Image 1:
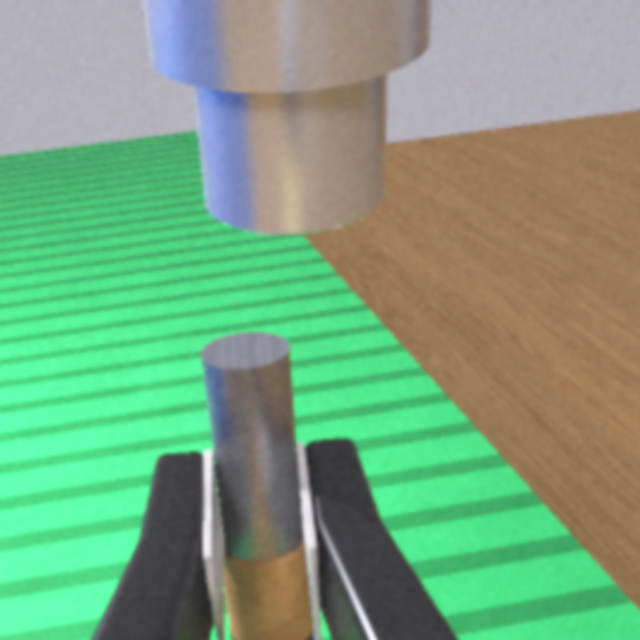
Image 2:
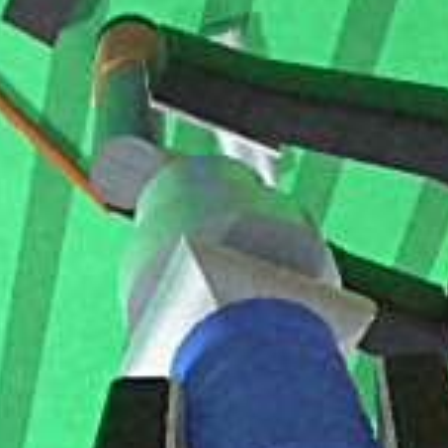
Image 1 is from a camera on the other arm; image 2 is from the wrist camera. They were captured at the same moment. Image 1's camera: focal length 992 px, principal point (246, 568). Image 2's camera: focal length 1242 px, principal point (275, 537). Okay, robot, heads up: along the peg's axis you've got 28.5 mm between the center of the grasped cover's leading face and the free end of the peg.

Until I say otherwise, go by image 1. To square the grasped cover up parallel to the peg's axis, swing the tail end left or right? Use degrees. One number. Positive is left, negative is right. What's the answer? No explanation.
1
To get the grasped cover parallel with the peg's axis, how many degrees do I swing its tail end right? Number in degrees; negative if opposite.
-1
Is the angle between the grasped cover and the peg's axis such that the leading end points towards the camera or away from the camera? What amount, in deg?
8 deg away
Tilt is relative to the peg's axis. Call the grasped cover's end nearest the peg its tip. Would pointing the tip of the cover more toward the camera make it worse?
No
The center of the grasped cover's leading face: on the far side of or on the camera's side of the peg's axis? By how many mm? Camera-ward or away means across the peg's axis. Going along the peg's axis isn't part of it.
11.9 mm to the camera's side
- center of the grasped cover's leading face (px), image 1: (294, 195)
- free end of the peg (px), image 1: (244, 349)
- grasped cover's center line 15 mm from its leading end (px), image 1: (290, 88)
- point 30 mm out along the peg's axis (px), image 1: (227, 170)
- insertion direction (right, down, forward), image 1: [0.09, 0.81, 0.58]
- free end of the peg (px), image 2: (128, 173)
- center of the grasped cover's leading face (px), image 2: (205, 219)
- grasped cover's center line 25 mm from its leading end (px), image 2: (228, 291)
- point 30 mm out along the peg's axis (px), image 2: (126, 244)
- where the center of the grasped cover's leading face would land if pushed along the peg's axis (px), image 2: (200, 153)
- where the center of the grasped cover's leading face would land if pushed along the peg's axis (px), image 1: (305, 373)
